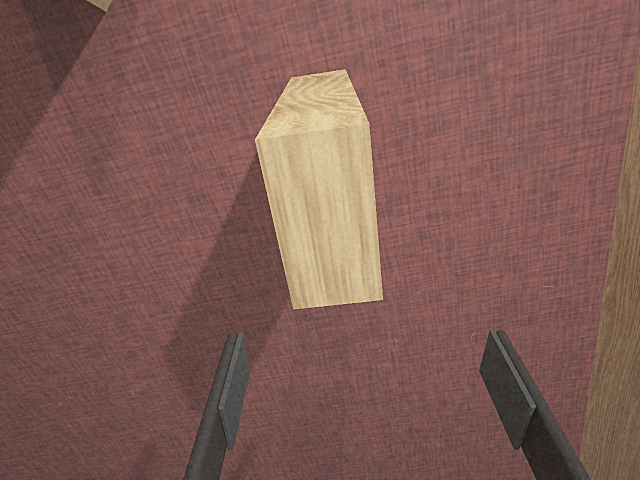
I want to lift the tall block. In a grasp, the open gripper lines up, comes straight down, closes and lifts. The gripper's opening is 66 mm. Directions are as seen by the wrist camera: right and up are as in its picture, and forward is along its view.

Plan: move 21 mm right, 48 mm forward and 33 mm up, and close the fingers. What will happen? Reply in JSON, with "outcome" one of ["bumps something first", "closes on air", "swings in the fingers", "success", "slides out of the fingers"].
{"outcome": "bumps something first"}

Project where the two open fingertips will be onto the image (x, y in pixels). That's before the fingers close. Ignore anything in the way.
[322, 237] and [486, 235]

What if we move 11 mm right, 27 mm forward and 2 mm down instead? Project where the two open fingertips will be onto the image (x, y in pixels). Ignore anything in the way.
[291, 336] and [480, 335]

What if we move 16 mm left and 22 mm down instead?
[191, 431] and [427, 430]

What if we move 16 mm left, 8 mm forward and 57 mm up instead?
[198, 156] and [418, 152]

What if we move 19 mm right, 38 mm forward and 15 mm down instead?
[316, 362] and [490, 361]

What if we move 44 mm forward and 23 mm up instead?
[268, 261] and [436, 259]

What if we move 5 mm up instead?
[247, 333] and [483, 331]

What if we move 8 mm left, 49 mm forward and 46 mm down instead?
[249, 430] and [411, 430]

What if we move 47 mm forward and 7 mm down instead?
[269, 334] and [433, 333]
